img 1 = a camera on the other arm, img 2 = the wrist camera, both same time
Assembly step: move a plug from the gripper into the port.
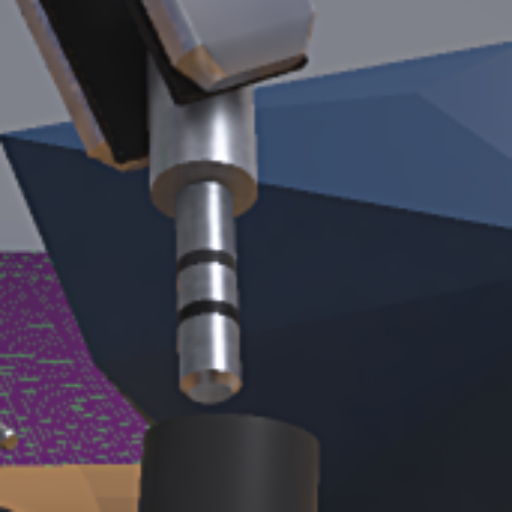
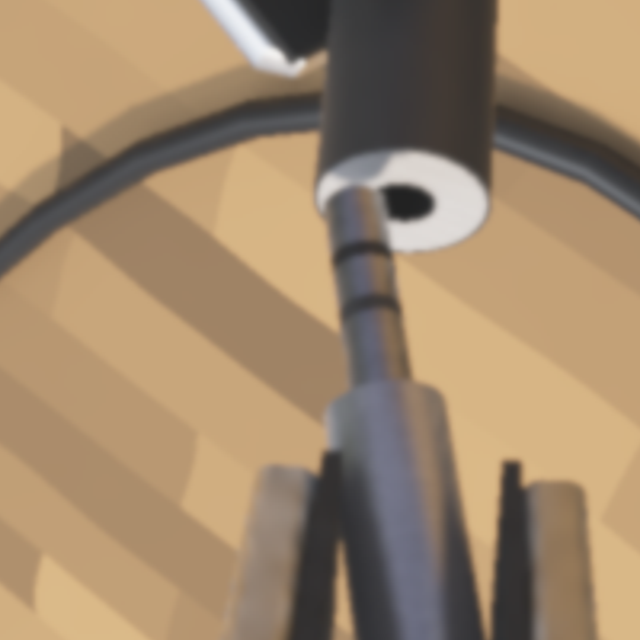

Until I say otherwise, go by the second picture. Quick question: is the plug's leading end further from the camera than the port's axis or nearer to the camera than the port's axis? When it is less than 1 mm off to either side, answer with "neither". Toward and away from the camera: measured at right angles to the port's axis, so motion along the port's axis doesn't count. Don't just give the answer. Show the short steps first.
The second picture: tip at (352, 196), port at (402, 202)
The first picture: tip at (210, 392), port at (231, 443)
Let g be the gap along the axis, d the offset away from the second picture's camera, and s the offset to the right in the second picture
s ≈ -2.8 mm
In the second picture it looks -0.1 mm out along the axis: 0.81 g + 0.58 d + 0.01 s = -0.1
In the first picture it looks -1.3 mm across the axis (right is positive): 0.92 d - 0.39 s = -1.3
Solving: g = 1.8 mm, d = -2.6 mm
So: nearer
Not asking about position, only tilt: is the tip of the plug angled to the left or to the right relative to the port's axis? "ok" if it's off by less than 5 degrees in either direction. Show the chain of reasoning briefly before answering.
Tip at (352, 196)
20 mm back along its center line: (401, 513)
If it were straight, that would be at (325, 515)
The difference has a component of 75.1 px to the right
At about 19.71 px/mm, that's 75.1 / 19.71 = 3.8 mm
Its tail end leans asin(3.8 / 20) = 11° that way, so its tip points to the left
So: left
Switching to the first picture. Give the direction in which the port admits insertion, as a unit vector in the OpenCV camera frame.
[-0.05, 0.95, -0.32]
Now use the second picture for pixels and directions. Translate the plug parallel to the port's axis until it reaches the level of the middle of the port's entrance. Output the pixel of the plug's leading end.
(354, 171)
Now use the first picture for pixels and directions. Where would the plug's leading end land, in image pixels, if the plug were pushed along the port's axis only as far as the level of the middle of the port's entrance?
(209, 421)
